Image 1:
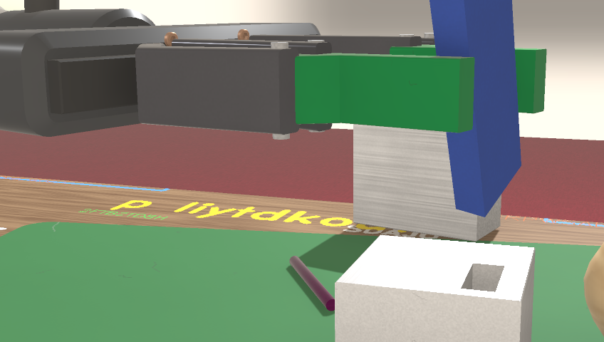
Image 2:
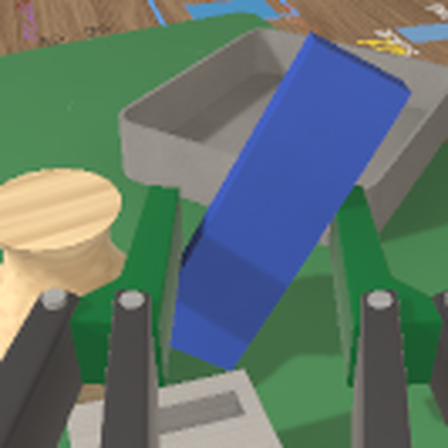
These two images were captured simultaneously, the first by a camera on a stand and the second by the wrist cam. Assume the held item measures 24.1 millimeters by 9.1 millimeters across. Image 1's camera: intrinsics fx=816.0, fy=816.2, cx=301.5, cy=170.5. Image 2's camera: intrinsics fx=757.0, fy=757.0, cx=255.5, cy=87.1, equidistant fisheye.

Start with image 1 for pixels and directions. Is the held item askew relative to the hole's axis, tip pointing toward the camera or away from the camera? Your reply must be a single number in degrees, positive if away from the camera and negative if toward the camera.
29

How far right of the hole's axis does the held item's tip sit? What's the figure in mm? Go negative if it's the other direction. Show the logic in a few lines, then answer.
Tip at (489, 186), hole at (483, 276)
Gap along the axis ≈ 27.2 mm
Pushed straight in, it lands at (486, 276)
Its miss has a component of 2.6 px right
Scale that way ≈ 3.46 px/mm
Offset = 2.6 / 3.46 = 0.8 mm
Answer: 0.8

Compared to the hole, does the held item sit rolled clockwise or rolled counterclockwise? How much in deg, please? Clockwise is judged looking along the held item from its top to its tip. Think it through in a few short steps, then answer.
Across its tip, its midline runs from (474, 183) to (503, 190)
Matched to the hole, that would run from (473, 186) to (505, 187)
So it's rolled about 19° clockwise
Answer: 19 deg clockwise

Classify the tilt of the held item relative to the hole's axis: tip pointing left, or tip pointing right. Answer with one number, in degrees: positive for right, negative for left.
5
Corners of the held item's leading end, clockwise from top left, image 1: (493, 158), (521, 165), (485, 217), (455, 208)
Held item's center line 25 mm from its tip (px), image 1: (482, 117)
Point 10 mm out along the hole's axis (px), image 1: (484, 244)
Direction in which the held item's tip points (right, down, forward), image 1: [0.21, 0.76, 0.61]
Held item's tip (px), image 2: (188, 342)
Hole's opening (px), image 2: (197, 412)
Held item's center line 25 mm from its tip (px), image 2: (234, 269)
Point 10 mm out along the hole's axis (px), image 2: (195, 389)
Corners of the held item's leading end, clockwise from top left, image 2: (146, 314), (230, 349), (231, 371), (143, 335)
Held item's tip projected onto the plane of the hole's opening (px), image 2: (194, 411)
